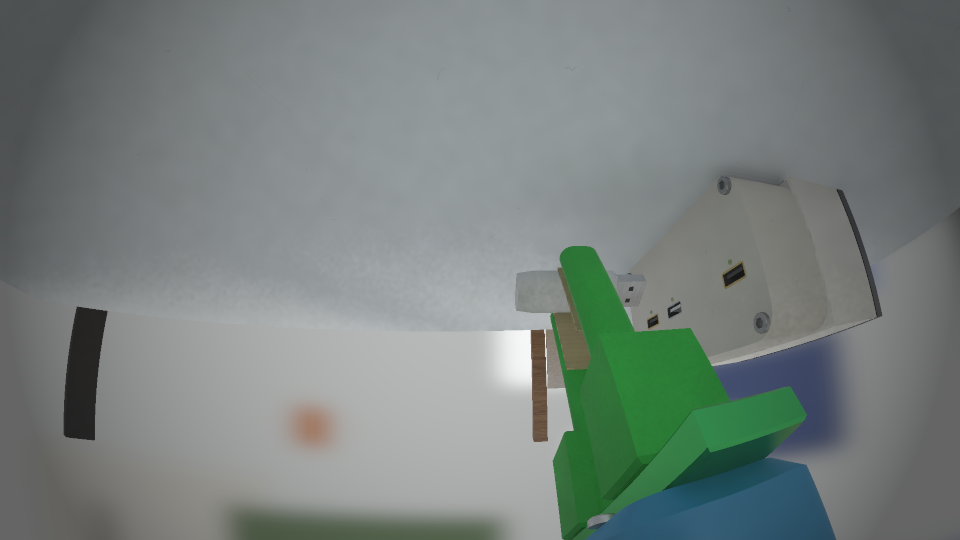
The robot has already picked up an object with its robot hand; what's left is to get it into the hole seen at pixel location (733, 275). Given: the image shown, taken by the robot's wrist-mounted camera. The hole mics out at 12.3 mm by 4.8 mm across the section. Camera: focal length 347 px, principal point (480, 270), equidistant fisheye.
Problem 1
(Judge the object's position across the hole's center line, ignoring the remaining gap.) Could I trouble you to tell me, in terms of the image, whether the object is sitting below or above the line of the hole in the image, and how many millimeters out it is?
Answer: Below, 5 mm
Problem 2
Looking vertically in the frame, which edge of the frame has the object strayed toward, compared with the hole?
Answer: The bottom edge
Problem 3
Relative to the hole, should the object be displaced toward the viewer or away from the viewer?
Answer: Toward the viewer
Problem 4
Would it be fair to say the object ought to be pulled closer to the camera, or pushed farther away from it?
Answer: pulled
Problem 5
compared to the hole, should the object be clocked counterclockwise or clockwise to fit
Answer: clockwise
